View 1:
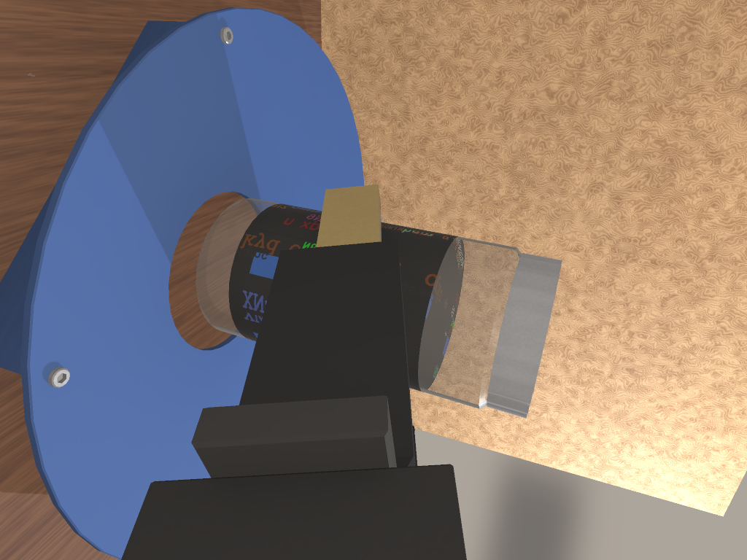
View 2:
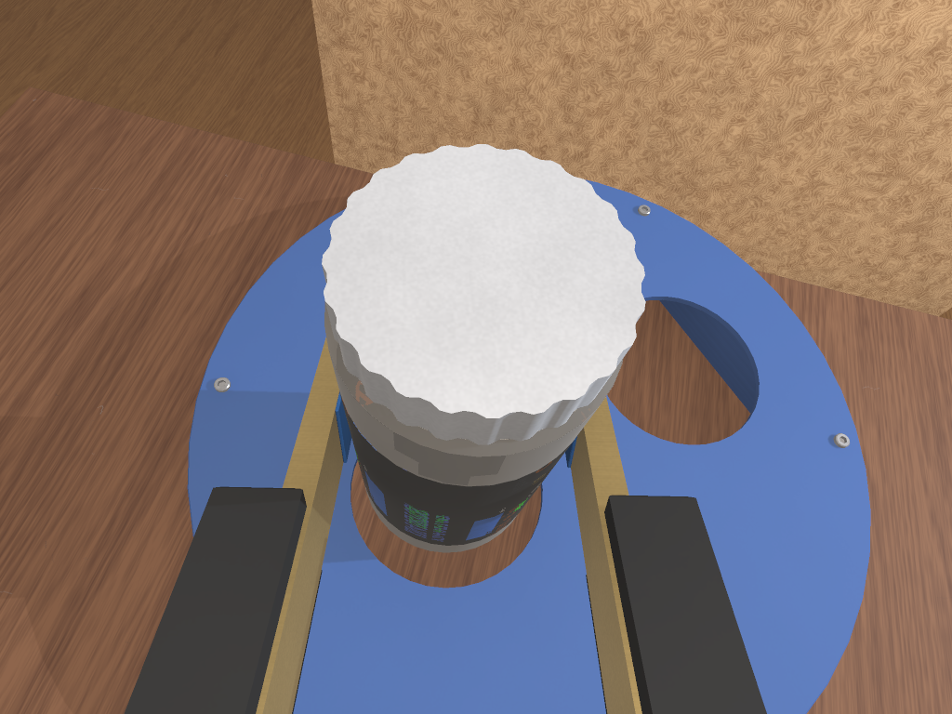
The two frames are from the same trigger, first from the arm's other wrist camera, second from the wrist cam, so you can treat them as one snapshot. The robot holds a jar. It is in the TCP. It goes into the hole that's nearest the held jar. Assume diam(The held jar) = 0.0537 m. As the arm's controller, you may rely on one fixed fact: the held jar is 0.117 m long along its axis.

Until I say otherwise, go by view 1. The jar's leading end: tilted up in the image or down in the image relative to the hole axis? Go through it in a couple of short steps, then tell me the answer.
Leading end at [239, 264]
50 mm back along its center line: [353, 292]
If it were straight, that would be at [356, 288]
The difference has a component of 4.5 px down in the image
At about 2.74 px/mm, that's 4.5 / 2.74 = 1.6 mm
Its rear end leans asin(1.6 / 50) = 2° that way, so its leading end points up in the image
Answer: up

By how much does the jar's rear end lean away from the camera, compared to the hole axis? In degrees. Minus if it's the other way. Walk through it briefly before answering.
If it were straight, the jar would be seen about 57° from end-on
It's seen about 55° from end-on
Its rear end leans 57 - 55 = 2° towards the camera, so its leading end points away from the camera
Answer: -2

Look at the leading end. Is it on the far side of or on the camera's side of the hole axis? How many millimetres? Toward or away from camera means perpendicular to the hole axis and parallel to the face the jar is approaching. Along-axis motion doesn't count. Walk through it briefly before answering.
View 1: leading end at [239, 264], hole at [226, 271]
View 2: leading end at [447, 468], hole at [447, 486]
Let g be the gap along the axis, d the offset away from view 1's camera, and s the offset downward in view 1
s ≈ -3.8 mm
In view 1 it looks 4.5 mm out along the axis: 0.83 g + 0.56 d + 0.01 s = 4.5
In view 2 it looks 5.6 mm out along the axis: 0.29 g + 0.78 d - 0.55 s = 5.6
Solving: g = 3.2 mm, d = 3.3 mm
Answer: far side, 3.3 mm

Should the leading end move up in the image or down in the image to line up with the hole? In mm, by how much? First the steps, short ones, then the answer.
Leading end at [239, 264], hole at [226, 271]
Gap along the axis ≈ 3.1 mm
Pushed straight in, it lands at [233, 263]
Its miss has a component of 9.6 px up in the image
Scale that way ≈ 2.52 px/mm
Offset = 9.6 / 2.52 = 3.8 mm
Answer: down, 3.8 mm
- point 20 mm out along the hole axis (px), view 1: [270, 281]
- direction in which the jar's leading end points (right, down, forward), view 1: [-0.92, -0.21, 0.33]
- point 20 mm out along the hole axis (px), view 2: [451, 466]
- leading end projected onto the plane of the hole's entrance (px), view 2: [446, 471]

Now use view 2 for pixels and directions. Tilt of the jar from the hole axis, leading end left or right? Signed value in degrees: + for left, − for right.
0
